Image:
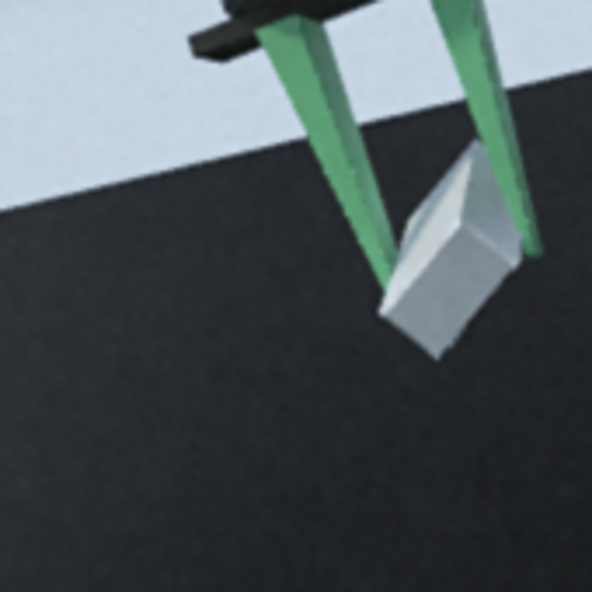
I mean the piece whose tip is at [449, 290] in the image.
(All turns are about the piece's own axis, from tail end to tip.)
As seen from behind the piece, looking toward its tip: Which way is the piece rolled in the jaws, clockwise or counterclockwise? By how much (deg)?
clockwise, 29°
